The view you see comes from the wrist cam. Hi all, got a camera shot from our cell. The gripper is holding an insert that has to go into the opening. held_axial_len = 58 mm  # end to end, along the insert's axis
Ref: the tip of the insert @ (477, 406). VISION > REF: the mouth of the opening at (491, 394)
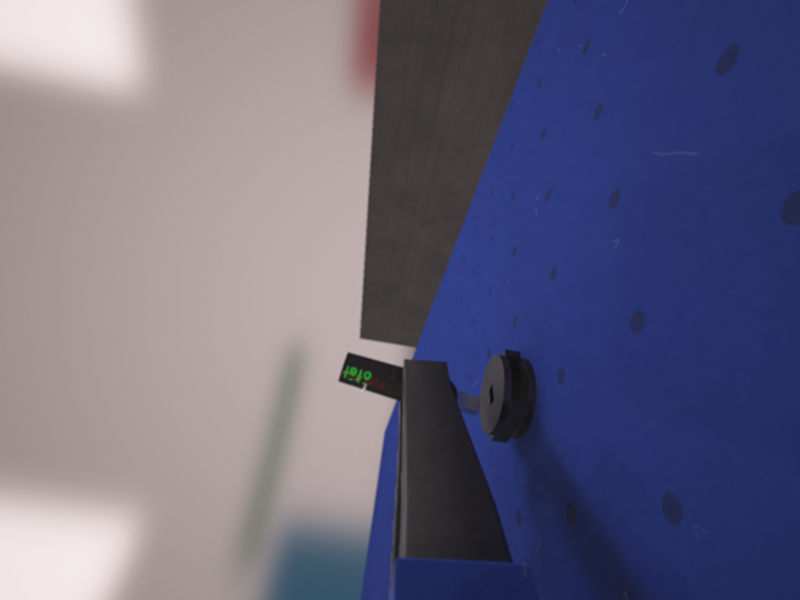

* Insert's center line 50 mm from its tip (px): (361, 371)
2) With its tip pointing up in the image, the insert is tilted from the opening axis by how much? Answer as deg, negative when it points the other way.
-7.3
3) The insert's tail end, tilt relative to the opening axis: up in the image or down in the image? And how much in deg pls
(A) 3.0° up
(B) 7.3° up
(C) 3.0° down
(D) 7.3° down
B
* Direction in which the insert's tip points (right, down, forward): [0.96, 0.29, 0.04]
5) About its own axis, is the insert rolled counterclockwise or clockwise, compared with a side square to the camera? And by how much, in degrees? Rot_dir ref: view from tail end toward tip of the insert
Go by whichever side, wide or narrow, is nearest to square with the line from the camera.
Can't tell exactly from this view: somewhere between 25.0° counterclockwise and 53.0° counterclockwise. I'd look again from closer, or from another side.
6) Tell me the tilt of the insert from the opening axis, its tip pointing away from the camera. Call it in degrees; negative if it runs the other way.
+1.9
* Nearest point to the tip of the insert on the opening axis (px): (480, 393)
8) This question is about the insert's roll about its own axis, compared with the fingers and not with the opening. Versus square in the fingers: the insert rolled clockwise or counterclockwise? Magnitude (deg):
Unclear from this view: somewhere between 31.0° clockwise and 3.0° clockwise. I'd look again from closer, or from another side.
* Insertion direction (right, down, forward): [0.99, 0.17, 0.03]
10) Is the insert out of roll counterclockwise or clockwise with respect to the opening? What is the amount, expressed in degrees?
Unclear from this view: somewhere between 24.0° clockwise and 4.0° counterclockwise. I'd look again from closer, or from another side.
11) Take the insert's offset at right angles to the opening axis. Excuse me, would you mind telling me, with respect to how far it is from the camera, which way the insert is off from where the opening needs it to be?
Too far from the camera
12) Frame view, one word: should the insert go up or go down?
up
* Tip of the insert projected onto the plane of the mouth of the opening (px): (488, 408)
